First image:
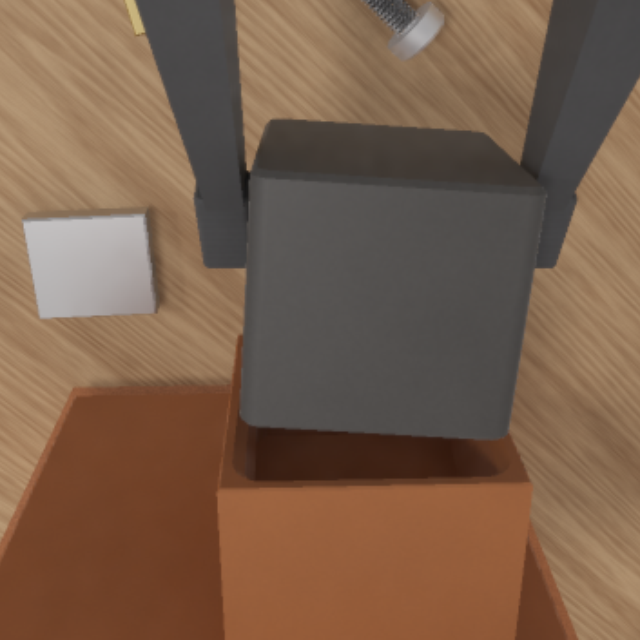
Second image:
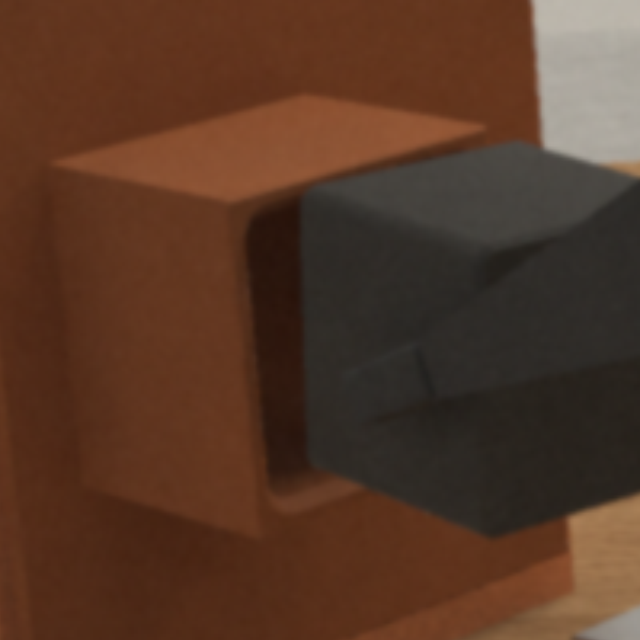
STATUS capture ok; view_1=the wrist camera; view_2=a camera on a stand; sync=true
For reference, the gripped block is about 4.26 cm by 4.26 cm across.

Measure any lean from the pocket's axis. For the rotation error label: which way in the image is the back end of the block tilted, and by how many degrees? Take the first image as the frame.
Right, 4°
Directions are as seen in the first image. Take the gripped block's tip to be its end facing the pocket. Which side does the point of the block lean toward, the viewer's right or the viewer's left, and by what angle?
The viewer's left, 4°
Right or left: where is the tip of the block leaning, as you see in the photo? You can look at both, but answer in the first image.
left
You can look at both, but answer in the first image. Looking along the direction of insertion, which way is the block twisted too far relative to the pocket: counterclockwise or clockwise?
clockwise
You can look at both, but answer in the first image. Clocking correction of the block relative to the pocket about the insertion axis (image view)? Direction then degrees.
CCW 2 deg
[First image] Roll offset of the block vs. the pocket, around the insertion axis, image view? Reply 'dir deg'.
cw 2
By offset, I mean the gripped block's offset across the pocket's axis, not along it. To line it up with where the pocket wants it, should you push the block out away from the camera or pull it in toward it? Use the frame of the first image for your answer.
Push out
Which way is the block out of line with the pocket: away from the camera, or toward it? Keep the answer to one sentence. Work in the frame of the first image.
It is out of line toward the camera.
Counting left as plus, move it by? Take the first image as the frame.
0.6 mm
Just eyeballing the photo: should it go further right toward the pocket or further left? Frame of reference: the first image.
It should go further left.
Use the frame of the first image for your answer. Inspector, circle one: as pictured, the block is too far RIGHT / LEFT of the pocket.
Right
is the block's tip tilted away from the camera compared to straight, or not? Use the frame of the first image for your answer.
no
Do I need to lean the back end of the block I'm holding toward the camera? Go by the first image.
Yes.
